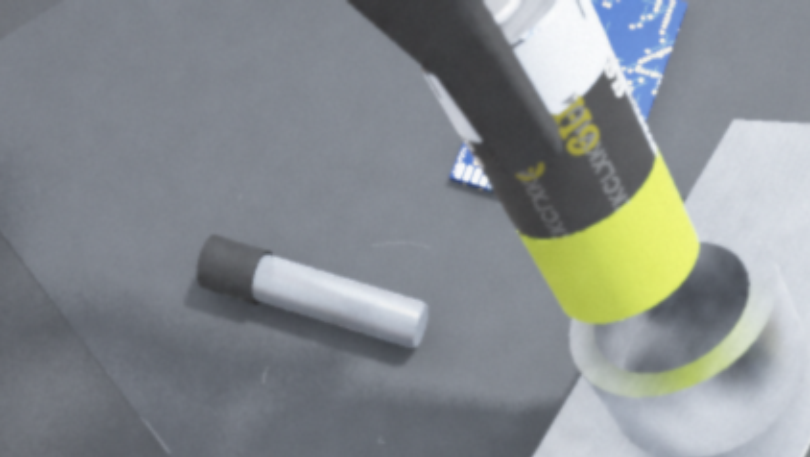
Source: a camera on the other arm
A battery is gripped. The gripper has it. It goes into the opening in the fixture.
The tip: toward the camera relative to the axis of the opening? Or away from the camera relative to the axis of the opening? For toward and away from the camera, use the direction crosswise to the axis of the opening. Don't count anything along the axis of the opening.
Away
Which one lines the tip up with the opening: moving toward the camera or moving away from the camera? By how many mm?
6.4 mm toward
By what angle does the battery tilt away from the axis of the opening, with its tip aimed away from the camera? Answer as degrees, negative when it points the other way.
-8
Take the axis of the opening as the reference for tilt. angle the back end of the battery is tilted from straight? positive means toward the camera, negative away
-8°
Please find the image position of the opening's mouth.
(669,306)
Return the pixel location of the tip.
(628,270)
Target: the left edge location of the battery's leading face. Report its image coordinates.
(562,308)
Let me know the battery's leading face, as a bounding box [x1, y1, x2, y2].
[560, 218, 698, 325]
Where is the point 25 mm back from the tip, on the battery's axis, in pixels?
(566,154)
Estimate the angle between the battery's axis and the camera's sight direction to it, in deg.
56
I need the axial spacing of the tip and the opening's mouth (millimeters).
6.2
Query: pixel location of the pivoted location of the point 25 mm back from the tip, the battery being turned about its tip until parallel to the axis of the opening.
(569,166)
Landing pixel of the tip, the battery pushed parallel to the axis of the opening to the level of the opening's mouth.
(641,293)
